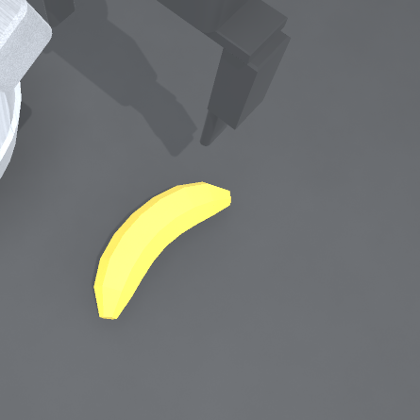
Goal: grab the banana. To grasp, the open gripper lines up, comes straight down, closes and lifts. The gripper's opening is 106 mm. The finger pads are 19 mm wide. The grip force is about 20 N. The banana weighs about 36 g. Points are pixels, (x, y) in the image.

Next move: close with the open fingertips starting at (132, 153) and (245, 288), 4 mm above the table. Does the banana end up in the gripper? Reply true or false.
true
